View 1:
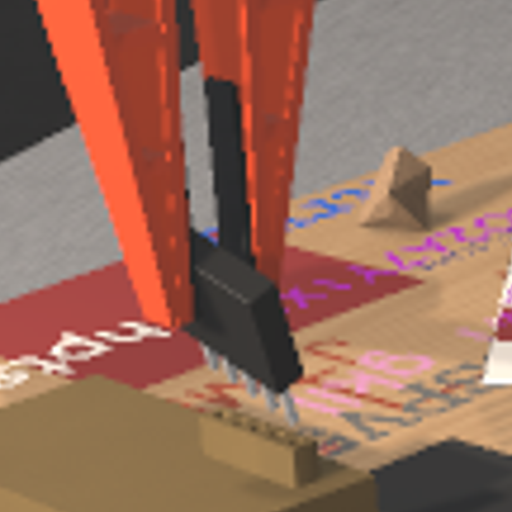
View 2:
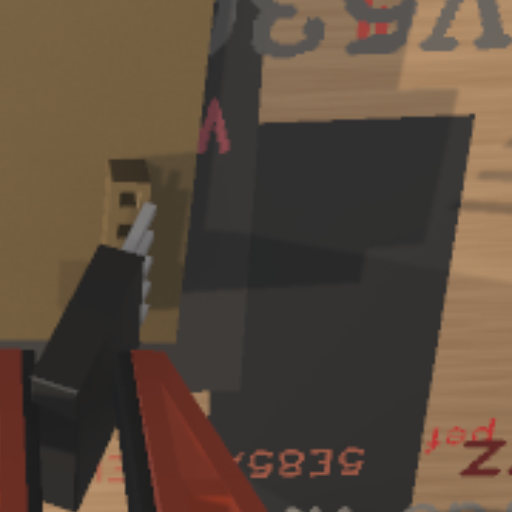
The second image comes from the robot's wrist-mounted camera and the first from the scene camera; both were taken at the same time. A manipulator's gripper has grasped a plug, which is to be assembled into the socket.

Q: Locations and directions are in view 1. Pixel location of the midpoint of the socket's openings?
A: x=257, y=427

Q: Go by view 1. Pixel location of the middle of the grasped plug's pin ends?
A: x=254, y=393

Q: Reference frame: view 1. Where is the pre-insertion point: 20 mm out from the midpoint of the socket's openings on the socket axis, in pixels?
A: x=246, y=316

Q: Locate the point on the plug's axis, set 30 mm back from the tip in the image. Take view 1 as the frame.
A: x=215, y=276

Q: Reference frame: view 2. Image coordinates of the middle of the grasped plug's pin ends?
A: x=146, y=259

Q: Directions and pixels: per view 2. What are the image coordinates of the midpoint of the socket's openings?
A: x=124, y=262

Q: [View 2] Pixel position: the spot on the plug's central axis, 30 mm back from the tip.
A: x=67, y=421

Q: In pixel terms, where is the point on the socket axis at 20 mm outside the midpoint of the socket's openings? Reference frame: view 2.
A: x=137, y=340

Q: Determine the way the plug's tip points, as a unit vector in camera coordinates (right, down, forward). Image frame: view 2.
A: [0.41, -0.69, 0.59]

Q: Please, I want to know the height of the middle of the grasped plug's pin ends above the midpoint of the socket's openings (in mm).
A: 4.6 mm

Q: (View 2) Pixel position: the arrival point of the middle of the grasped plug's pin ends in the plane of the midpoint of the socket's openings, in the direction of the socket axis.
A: x=143, y=242

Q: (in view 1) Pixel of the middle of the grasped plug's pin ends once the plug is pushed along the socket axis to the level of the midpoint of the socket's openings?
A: x=256, y=419

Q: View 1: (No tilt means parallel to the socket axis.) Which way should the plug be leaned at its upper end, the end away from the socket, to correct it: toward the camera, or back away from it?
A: Back away from it

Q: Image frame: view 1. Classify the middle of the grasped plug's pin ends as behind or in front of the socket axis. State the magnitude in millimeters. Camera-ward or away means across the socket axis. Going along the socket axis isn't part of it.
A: Behind, 4.2 mm

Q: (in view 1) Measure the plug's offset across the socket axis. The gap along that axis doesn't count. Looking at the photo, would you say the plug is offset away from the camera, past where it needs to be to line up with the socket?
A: Yes

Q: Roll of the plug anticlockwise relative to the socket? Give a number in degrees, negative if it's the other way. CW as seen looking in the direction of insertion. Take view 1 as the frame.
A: 0.0

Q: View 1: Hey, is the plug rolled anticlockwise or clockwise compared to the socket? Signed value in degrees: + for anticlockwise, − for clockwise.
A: 0.0

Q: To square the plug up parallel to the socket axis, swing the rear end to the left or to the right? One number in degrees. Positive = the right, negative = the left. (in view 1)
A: 8.7

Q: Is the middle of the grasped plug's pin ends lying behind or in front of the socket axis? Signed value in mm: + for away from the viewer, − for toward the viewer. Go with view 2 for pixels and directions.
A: -2.7

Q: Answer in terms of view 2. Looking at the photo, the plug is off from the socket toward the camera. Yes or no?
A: Yes
